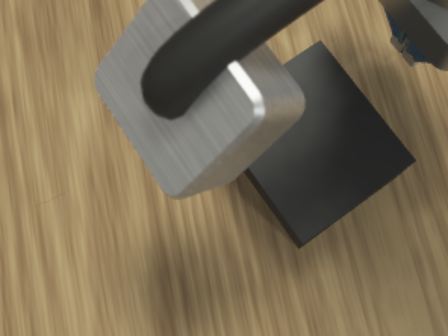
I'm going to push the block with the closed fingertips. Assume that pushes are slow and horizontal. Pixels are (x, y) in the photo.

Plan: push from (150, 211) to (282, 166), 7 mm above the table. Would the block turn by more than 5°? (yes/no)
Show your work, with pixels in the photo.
In the photo, it goes mostly right.
The center of mass is at (309, 148). Projected to the push's height, it's at (307, 154).
The push's line passes through the center of mass.
Pushing right, through the center of mass, slides it with almost no turn.
Answer: no
